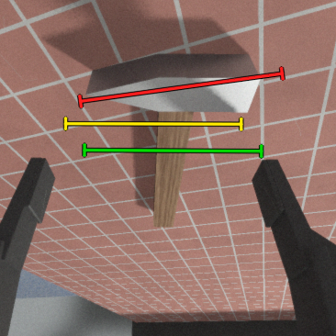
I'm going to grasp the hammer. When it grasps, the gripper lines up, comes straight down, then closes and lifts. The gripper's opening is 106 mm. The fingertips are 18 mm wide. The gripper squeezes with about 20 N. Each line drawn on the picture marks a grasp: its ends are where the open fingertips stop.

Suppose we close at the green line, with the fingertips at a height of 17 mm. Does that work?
No
